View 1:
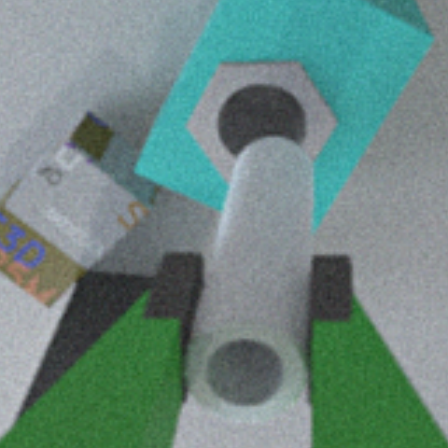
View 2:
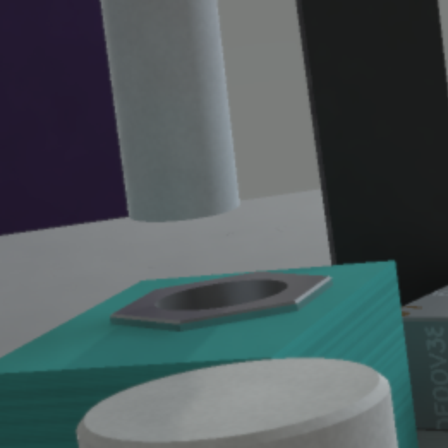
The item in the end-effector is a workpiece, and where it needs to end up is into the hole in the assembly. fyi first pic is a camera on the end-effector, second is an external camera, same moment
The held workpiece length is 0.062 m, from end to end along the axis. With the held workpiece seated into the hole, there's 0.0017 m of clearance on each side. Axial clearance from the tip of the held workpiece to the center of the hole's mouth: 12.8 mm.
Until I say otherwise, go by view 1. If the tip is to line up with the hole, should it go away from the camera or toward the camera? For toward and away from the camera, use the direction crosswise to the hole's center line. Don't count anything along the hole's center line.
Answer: toward
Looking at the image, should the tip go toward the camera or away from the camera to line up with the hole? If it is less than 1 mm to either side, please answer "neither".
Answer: toward
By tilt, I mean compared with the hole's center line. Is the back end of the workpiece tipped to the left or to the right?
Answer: left
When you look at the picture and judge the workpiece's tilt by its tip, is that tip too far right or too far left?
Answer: The tip is too far right.
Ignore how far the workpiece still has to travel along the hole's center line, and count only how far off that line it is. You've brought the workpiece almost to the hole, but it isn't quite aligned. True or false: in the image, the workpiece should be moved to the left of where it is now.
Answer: True
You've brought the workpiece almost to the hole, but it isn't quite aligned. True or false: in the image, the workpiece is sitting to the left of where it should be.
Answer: False
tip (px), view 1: [274, 174]
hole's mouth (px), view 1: [262, 125]
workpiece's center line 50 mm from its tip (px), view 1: [253, 318]
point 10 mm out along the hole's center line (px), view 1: [259, 145]
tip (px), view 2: [184, 210]
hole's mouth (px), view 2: [221, 294]
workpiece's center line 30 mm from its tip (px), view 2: [159, 9]
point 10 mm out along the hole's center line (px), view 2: [211, 229]
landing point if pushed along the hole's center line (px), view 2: [197, 292]
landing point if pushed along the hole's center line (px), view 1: [276, 147]
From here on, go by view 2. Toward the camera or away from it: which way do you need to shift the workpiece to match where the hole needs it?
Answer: Toward
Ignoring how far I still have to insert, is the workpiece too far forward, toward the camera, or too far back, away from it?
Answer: It's too far back.
